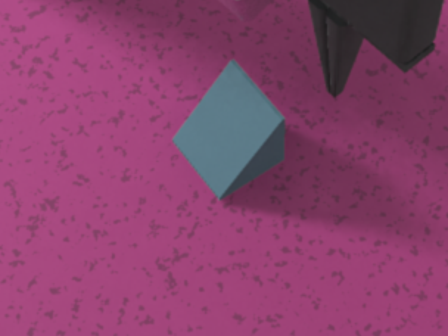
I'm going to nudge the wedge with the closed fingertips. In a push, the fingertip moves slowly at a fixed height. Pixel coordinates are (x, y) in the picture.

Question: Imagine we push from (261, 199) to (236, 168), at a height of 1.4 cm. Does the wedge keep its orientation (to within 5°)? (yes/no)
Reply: no

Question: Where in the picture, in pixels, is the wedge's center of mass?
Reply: (236, 131)

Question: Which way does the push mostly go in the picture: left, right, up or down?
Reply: up
